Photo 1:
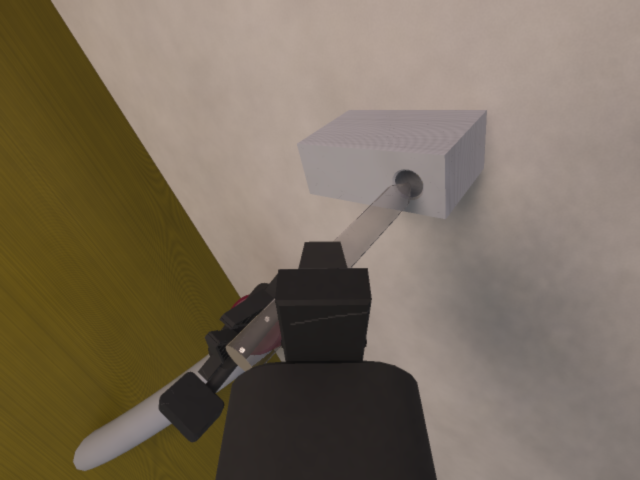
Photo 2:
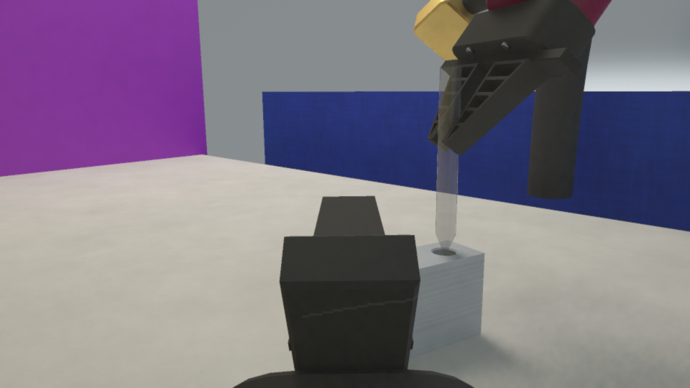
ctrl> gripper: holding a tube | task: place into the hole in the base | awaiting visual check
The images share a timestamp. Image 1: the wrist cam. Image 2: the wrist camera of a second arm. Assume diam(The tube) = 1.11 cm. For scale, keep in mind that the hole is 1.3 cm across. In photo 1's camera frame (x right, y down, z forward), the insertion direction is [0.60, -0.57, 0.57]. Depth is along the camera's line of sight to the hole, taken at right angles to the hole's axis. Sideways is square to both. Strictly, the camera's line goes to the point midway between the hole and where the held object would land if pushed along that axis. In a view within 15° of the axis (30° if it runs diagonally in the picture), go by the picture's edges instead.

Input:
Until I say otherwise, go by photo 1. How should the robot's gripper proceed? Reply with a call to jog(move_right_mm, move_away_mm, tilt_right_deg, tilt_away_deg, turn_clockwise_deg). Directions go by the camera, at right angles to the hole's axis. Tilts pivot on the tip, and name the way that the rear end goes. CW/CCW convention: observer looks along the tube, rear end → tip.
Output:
jog(-0.3, 0.2, 0, 0, 0)
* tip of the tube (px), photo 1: (408, 185)
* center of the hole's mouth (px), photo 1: (407, 185)
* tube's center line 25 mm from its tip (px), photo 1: (378, 216)
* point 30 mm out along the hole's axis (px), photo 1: (371, 222)
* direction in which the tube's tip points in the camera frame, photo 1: [0.60, -0.57, 0.57]
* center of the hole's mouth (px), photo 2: (444, 251)
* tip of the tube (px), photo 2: (445, 251)
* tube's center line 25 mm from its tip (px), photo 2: (446, 207)
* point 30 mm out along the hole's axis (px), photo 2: (446, 198)
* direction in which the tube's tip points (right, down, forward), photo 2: [0.01, 0.98, 0.20]
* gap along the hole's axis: 0 mm
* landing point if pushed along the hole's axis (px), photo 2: (445, 251)
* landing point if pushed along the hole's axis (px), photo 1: (408, 185)
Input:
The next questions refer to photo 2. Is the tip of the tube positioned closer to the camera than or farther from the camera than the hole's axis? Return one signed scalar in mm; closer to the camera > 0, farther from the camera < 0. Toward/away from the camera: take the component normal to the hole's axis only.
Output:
0
